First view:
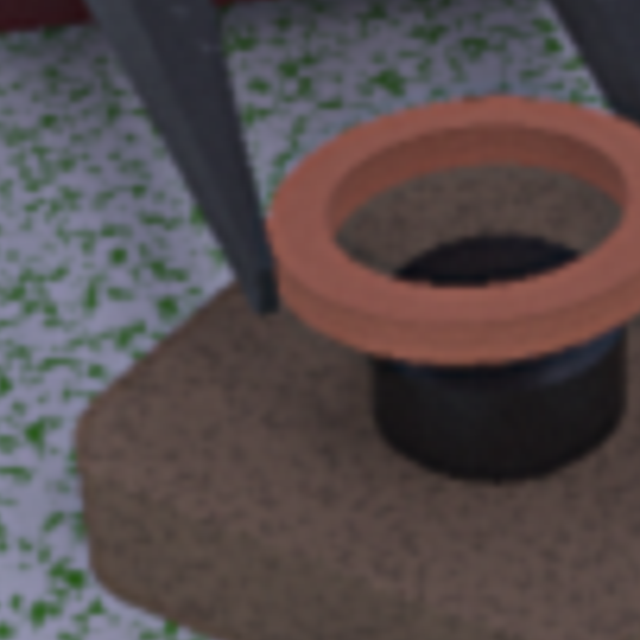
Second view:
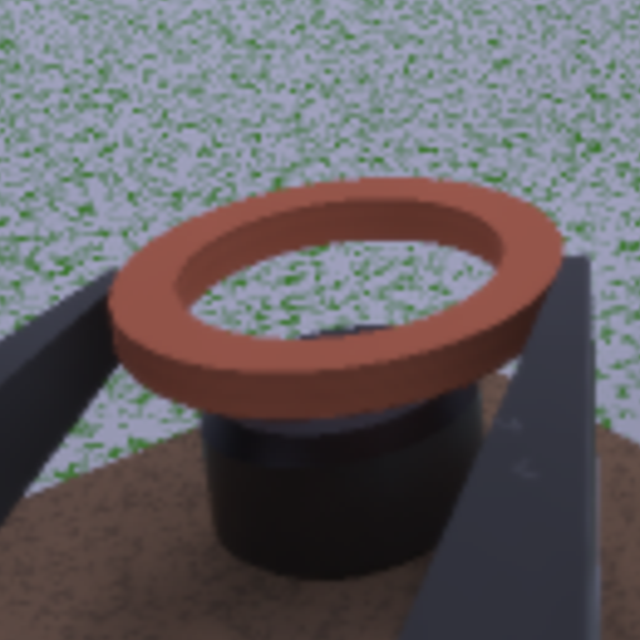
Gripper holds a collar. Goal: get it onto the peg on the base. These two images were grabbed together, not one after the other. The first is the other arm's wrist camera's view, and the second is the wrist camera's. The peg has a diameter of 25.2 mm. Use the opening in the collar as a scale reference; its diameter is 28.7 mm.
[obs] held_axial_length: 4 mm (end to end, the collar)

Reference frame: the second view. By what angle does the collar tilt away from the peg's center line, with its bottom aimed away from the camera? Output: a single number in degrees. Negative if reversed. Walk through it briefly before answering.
Bottom at (347, 307)
10 mm back along its center line: (337, 205)
If it were straight, that would be at (335, 204)
The difference has a component of 1.6 px closer to the camera
At about 3.92 px/mm, that's 1.6 / 3.92 = 0.4 mm
Its top leans asin(0.4 / 10) = 2° that way, so its bottom points farther from the camera
So: 2
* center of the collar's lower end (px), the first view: (481, 242)
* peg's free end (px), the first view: (495, 295)
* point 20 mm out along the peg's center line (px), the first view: (489, 115)
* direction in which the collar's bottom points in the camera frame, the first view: [0.04, 0.89, 0.45]
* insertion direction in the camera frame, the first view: [0.01, 0.88, 0.47]
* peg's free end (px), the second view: (339, 376)
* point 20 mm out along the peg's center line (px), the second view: (314, 171)
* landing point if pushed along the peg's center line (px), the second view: (355, 373)
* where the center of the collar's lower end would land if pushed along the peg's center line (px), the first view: (483, 300)
